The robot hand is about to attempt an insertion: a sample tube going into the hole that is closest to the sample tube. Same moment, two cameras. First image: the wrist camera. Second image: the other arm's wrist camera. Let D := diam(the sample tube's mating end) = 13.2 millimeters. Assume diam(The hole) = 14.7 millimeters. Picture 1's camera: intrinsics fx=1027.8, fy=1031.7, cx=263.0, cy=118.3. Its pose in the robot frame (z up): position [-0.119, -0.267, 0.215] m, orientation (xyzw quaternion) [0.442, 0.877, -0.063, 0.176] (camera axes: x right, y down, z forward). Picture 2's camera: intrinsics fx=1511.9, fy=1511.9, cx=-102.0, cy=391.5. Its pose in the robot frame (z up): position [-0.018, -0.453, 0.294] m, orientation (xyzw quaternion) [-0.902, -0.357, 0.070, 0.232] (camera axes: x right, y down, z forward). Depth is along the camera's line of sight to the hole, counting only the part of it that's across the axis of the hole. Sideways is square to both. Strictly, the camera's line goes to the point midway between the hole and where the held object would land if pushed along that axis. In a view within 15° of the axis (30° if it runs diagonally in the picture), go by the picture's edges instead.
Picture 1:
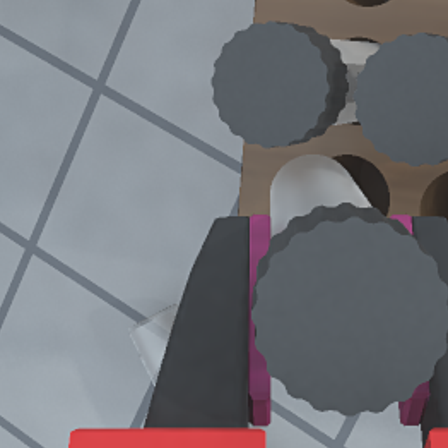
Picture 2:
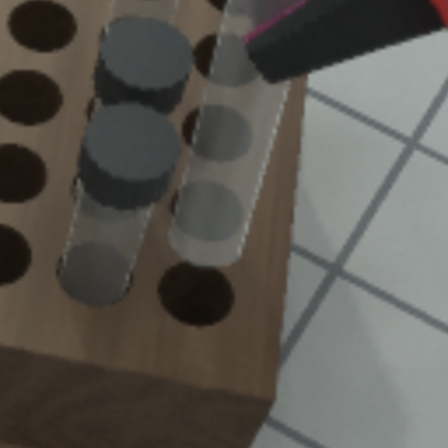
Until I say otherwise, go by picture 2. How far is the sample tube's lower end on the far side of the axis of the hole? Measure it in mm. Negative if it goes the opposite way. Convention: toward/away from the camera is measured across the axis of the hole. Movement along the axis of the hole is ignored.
-1.4

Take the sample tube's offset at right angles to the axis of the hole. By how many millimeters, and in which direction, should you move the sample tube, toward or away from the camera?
1.4 mm away from the camera

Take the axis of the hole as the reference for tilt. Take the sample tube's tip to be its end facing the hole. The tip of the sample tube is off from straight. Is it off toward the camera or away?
toward

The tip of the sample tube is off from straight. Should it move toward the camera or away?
away

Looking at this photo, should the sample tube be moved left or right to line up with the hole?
It should be moved right.

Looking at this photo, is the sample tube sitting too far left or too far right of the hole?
It's sitting too far left.
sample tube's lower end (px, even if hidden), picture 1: (312, 196)
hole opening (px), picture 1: (347, 198)
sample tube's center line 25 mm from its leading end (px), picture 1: (320, 221)
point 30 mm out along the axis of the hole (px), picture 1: (286, 222)
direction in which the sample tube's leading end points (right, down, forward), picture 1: [0.00, -0.06, 1.00]
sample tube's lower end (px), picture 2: (203, 249)
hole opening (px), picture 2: (196, 293)
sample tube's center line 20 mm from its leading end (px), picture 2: (228, 155)
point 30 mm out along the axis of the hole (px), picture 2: (232, 203)
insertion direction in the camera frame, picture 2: [-0.04, 0.47, 0.88]
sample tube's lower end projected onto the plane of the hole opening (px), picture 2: (184, 295)
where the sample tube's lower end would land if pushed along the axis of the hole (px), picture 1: (343, 185)

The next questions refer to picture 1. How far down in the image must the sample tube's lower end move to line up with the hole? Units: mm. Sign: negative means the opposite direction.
2.3

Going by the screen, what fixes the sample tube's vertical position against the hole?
Bring it lower
